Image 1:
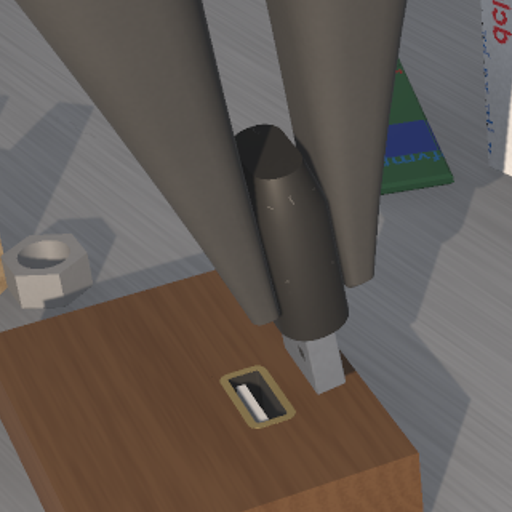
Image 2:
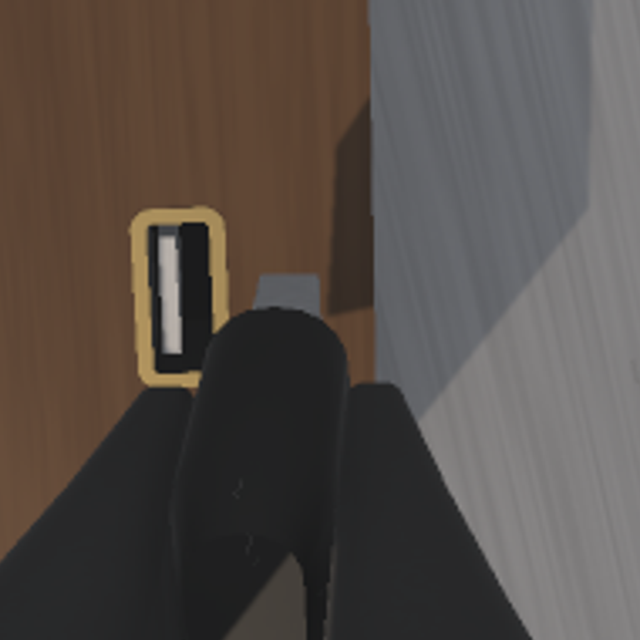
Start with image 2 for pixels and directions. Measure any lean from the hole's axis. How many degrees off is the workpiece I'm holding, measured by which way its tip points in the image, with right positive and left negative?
6°

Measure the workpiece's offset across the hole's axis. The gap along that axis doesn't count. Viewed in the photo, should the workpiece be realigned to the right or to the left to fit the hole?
Left

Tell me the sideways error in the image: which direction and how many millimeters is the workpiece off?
Right, 8 mm

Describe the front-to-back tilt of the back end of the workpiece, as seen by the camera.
Leaning away from the camera

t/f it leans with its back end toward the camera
false

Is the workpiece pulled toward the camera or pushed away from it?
pushed

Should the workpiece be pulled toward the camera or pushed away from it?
pulled

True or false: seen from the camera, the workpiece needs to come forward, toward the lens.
True
